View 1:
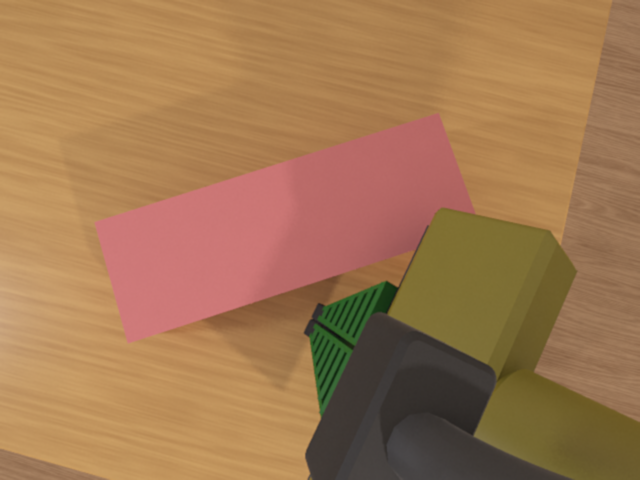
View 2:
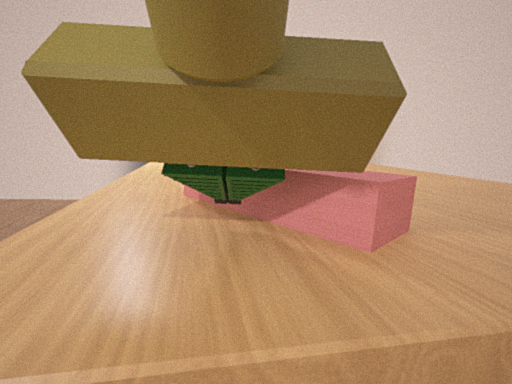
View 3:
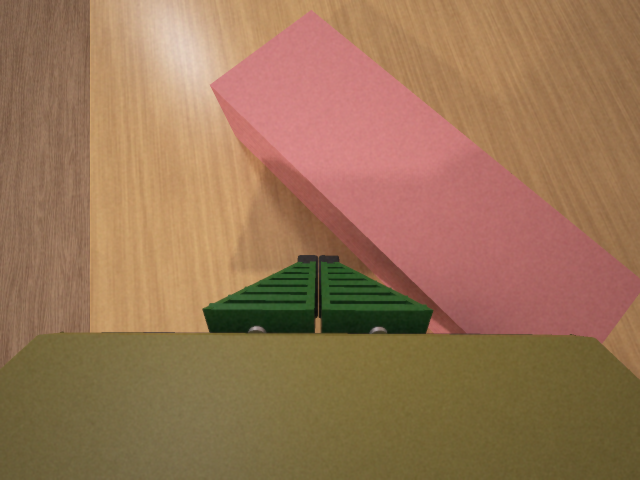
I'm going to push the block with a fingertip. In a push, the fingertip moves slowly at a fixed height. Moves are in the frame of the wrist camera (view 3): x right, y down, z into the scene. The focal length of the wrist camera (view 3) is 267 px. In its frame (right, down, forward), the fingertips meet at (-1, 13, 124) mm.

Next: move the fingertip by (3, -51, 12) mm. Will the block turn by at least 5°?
Yes

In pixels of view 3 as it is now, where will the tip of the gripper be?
(324, 166)

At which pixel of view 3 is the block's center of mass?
(396, 193)

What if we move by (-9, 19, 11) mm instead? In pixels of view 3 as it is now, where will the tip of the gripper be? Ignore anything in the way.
(300, 304)

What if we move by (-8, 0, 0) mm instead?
(302, 268)
